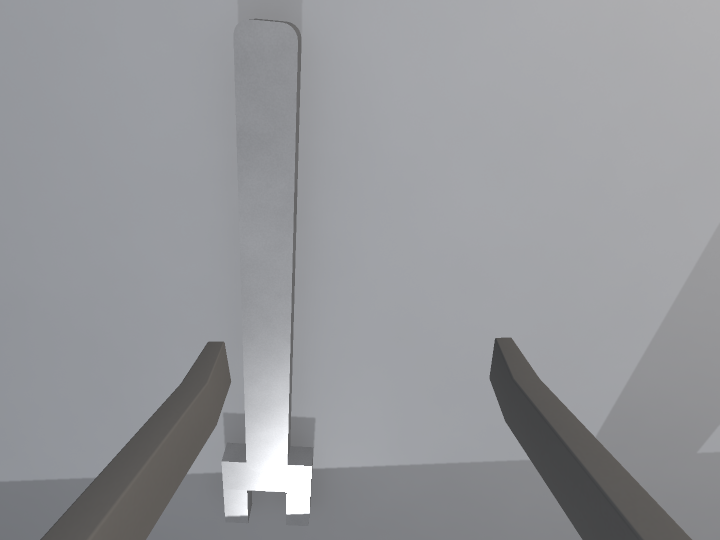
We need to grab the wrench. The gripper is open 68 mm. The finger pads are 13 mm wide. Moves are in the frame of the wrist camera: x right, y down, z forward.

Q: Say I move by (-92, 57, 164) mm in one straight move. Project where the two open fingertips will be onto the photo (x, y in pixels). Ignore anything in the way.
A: (146, 407) and (261, 405)

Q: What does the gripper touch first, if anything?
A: The wrench

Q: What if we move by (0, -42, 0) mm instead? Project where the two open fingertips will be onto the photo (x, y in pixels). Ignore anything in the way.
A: (228, 199) and (492, 196)

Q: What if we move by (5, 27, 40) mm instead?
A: (275, 419) and (476, 416)
